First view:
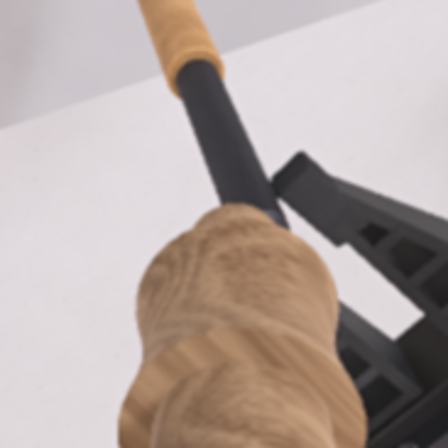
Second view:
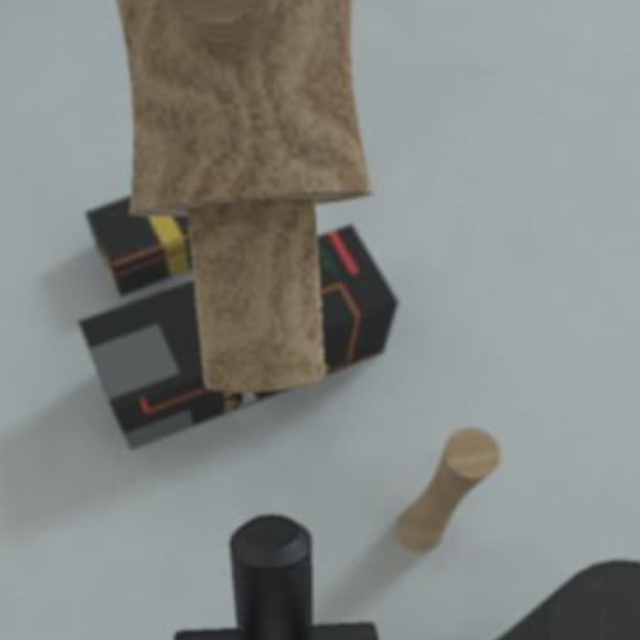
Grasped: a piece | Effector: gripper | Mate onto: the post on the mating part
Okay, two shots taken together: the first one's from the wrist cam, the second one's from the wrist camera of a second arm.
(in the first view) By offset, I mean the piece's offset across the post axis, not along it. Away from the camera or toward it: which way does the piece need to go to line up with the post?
away
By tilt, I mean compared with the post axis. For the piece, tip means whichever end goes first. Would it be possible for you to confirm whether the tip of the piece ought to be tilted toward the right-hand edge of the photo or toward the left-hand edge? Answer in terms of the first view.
It ought to be tilted toward the left-hand edge.
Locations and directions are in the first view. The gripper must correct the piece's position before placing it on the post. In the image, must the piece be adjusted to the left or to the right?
To the right
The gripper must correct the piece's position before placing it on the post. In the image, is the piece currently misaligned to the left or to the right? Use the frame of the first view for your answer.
To the left
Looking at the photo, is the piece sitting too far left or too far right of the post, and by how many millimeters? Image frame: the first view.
Too far left, 4.8 mm
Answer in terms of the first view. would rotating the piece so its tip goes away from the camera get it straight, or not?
no
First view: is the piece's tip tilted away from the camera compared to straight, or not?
yes
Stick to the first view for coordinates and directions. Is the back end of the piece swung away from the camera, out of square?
No
